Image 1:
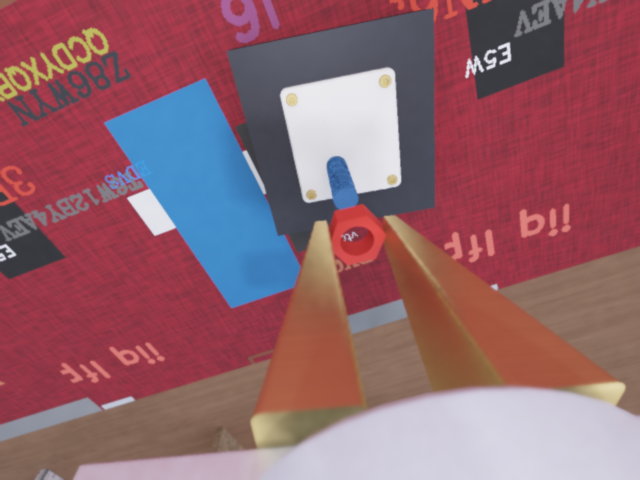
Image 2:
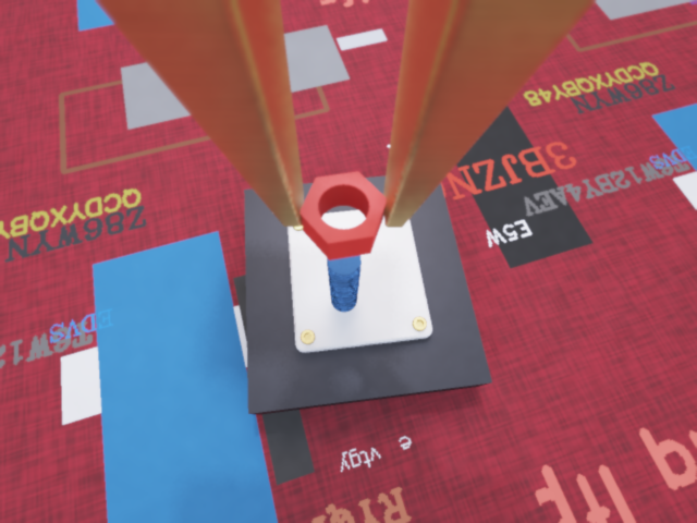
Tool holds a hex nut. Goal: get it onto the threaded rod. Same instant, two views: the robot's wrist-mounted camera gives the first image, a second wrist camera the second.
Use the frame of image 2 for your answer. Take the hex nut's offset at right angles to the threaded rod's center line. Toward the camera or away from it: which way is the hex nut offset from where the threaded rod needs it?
Toward

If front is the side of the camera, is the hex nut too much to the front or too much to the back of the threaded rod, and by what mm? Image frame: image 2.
Too much to the front, 0.8 mm.
